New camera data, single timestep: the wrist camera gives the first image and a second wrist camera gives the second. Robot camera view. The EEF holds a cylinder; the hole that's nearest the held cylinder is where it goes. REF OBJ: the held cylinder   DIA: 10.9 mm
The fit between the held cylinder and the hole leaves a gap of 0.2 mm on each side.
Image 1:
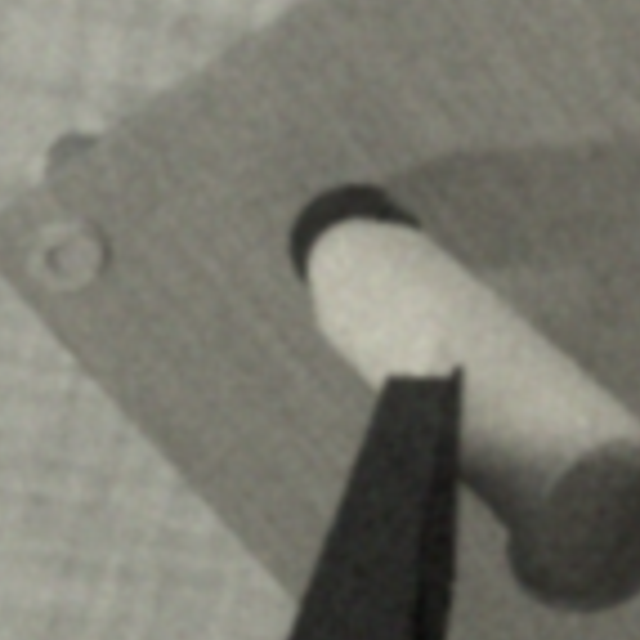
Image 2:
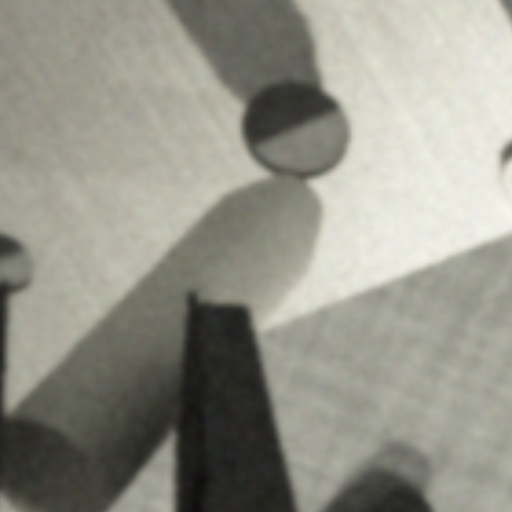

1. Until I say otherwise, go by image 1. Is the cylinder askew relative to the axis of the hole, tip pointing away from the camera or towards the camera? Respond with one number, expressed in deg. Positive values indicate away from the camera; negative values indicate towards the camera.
0
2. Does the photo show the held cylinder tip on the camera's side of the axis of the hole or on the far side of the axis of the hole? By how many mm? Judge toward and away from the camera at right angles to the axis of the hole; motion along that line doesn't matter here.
camera's side, 3.2 mm
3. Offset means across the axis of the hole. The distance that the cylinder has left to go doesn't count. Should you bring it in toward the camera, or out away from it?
Out away from it
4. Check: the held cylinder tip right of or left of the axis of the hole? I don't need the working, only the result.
left
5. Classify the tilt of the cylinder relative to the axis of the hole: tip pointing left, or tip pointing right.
left
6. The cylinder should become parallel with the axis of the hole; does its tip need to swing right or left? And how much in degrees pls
right, 17 deg
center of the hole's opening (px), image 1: (355, 244)
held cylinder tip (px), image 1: (351, 262)
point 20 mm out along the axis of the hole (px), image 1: (377, 356)
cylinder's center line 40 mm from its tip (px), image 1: (581, 482)
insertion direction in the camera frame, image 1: [-0.20, -0.37, 0.91]
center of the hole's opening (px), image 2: (295, 131)
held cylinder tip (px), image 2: (290, 206)
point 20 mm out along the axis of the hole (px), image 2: (265, 229)
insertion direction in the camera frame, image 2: [0.21, -0.42, 0.88]
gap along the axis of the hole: 9.8 mm
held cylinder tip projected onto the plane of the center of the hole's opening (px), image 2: (303, 159)
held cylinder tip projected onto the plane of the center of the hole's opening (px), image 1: (342, 212)
